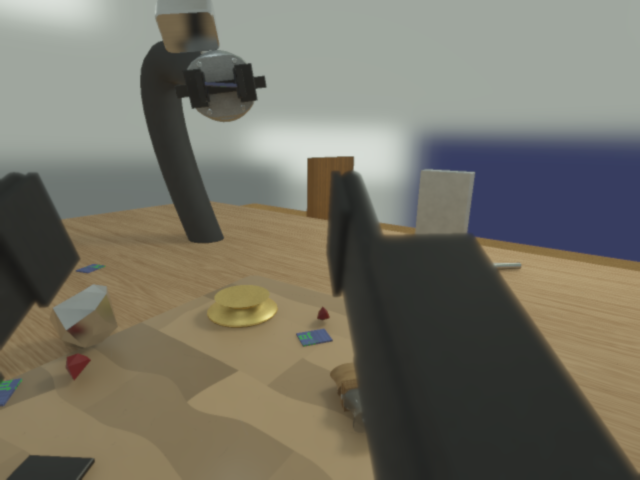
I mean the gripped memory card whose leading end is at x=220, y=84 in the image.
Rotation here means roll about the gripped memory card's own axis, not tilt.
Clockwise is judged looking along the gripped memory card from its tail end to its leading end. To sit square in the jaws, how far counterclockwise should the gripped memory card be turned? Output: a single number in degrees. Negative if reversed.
-9
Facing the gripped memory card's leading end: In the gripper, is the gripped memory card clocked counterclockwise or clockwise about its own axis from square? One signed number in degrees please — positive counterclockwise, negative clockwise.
-9
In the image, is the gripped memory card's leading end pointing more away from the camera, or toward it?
Toward
